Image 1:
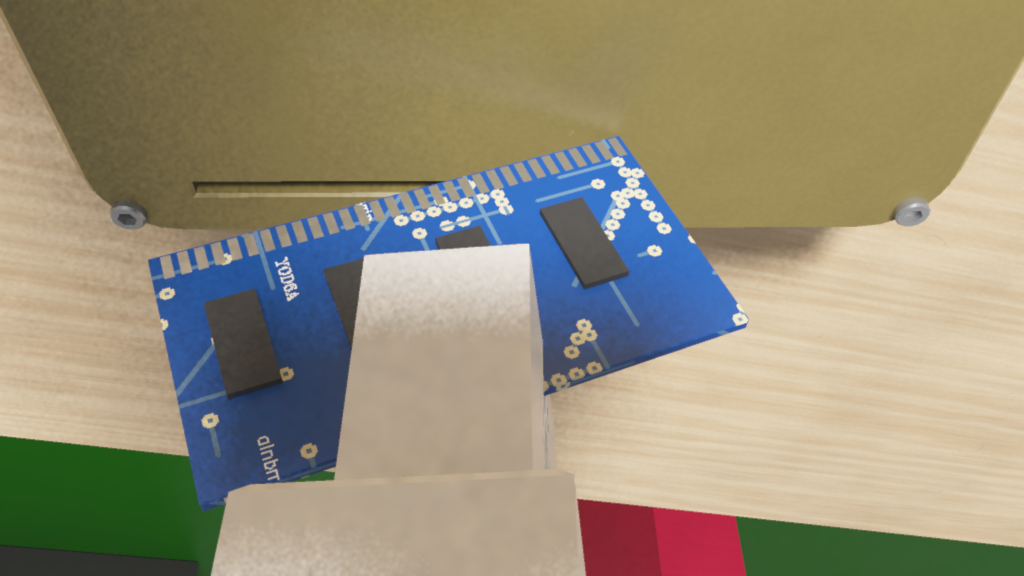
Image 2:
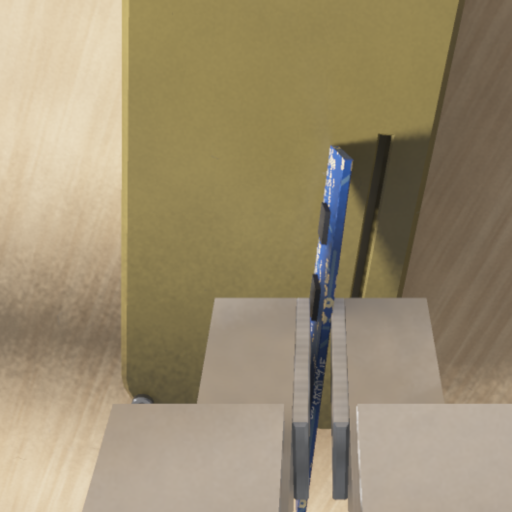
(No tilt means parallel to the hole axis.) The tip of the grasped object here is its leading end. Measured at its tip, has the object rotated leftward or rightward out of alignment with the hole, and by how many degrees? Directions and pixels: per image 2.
Leftward, 3°
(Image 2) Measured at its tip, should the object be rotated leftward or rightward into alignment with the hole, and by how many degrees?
Rightward, 3°
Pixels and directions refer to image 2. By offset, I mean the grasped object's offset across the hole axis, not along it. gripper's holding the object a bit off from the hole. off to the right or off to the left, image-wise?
to the left
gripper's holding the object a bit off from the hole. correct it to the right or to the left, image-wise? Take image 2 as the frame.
to the right
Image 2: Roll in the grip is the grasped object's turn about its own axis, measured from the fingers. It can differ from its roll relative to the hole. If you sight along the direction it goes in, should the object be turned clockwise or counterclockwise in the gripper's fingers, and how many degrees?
Counterclockwise, 7 degrees
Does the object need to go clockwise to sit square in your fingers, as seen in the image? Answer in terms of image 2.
No
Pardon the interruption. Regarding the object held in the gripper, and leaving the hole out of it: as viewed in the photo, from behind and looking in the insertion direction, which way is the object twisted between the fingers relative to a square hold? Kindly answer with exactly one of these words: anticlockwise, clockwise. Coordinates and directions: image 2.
clockwise
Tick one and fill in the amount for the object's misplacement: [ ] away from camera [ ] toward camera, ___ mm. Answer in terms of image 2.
Toward camera, 1.3 mm
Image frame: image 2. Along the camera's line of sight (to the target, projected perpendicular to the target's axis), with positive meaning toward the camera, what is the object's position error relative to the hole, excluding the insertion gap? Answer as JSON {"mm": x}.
{"mm": 1.3}
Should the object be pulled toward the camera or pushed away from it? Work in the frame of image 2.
pushed
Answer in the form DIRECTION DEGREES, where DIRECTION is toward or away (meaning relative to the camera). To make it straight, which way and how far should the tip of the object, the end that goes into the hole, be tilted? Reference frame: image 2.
toward 21
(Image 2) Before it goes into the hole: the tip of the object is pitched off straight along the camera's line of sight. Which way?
Away from the lens
